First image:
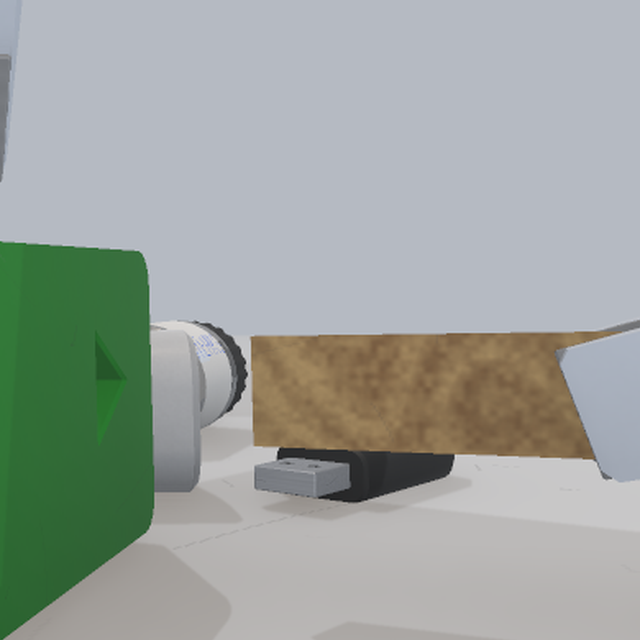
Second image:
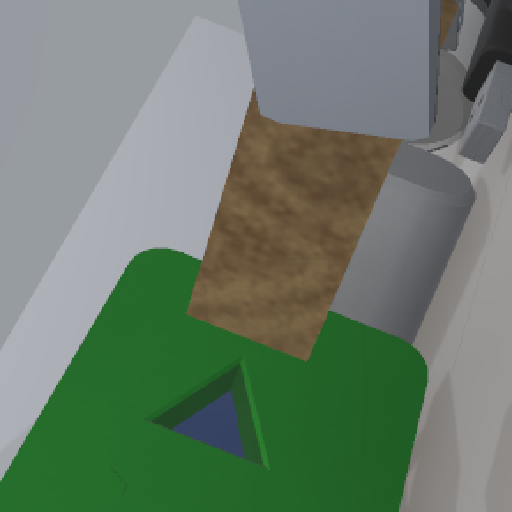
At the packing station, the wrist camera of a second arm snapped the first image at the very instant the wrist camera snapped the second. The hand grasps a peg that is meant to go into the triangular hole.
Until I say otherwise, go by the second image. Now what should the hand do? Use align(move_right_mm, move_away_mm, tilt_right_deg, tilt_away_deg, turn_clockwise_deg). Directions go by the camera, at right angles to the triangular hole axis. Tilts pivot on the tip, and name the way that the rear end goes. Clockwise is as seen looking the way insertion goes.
align(-0.1, 0.1, 0, 0, 0)
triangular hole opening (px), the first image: [107, 385]
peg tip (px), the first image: [258, 388]
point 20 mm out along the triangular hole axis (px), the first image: [253, 387]
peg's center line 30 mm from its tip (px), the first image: [523, 391]
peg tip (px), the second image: [258, 310]
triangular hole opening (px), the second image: [219, 413]
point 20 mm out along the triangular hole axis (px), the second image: [256, 313]
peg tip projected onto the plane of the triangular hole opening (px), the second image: [220, 413]
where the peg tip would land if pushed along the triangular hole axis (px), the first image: [107, 386]
